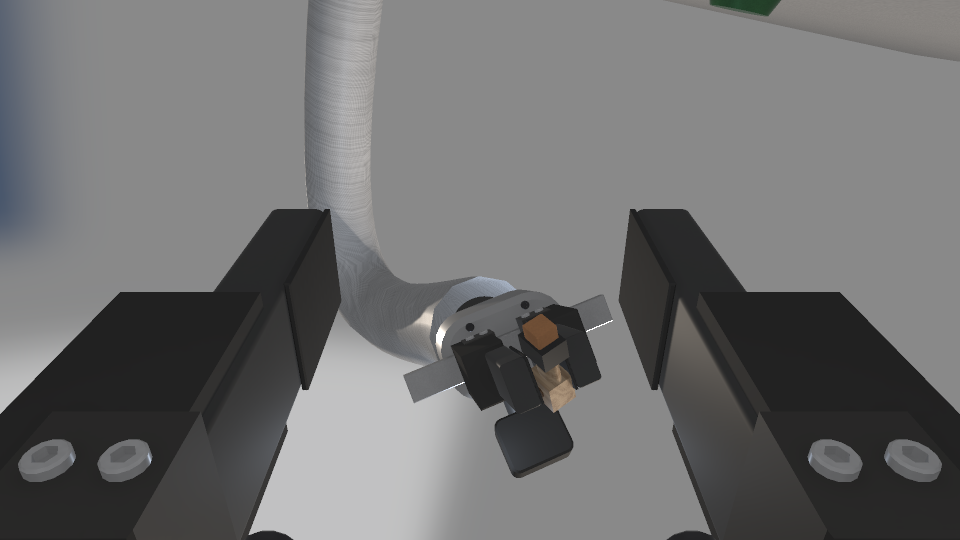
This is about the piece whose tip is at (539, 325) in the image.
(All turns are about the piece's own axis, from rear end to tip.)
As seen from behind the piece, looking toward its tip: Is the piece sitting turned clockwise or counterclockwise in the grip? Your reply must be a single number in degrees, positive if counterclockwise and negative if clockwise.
-14
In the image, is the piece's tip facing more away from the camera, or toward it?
Toward
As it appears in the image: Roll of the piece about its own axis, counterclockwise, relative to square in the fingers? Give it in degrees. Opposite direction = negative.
+14
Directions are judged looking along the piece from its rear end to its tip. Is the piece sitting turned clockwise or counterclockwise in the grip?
Clockwise
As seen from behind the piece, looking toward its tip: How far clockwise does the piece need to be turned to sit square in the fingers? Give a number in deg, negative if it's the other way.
-14
